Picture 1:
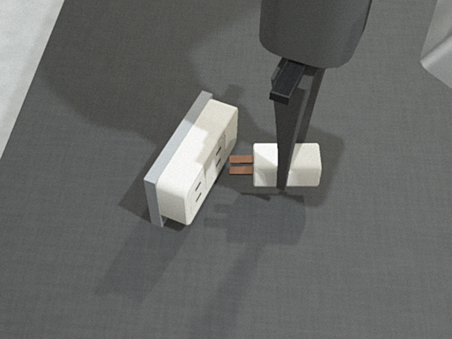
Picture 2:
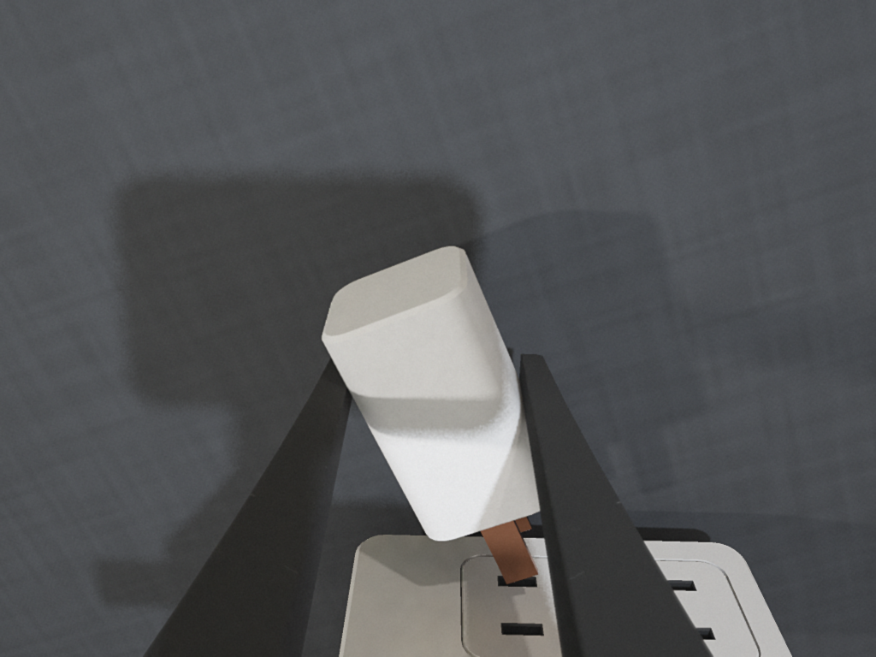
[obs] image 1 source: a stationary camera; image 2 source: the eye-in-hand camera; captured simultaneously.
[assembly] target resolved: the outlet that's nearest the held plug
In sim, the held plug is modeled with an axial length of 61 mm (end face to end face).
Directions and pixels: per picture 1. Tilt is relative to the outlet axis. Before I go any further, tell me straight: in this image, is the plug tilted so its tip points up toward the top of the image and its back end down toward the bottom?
No
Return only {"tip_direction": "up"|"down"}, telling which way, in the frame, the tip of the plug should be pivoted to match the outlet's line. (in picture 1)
{"tip_direction": "up"}
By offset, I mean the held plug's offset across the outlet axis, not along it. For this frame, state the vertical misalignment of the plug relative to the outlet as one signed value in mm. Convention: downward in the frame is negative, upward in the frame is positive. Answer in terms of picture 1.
-2.9 mm
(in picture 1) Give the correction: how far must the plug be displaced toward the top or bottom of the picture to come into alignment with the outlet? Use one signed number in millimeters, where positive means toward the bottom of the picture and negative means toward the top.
-2.9 mm
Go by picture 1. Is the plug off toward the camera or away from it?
away
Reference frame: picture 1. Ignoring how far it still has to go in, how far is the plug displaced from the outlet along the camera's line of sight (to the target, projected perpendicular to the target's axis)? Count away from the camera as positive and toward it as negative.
+4.1 mm
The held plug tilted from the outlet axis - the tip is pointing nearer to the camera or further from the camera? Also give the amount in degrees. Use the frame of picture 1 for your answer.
12 degrees nearer
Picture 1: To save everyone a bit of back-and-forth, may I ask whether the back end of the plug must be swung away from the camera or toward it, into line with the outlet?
Toward
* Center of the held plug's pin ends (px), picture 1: (229,165)
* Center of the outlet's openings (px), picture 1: (218,156)
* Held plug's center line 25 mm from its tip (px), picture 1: (265,165)
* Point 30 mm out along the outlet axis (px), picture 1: (259,171)
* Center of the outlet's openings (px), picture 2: (519,604)
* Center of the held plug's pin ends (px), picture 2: (520,554)
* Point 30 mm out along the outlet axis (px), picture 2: (529,475)
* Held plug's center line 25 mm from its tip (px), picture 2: (473,456)
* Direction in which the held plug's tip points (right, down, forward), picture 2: [0.38, 0.83, 0.42]
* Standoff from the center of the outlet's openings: 8.0 mm
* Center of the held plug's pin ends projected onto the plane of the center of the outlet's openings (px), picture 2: (517,586)
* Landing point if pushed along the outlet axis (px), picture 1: (218,161)
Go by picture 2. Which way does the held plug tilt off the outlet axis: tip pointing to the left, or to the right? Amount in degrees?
23 degrees right
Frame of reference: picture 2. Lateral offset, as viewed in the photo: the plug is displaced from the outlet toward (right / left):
Left
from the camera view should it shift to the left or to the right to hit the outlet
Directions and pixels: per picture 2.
to the right
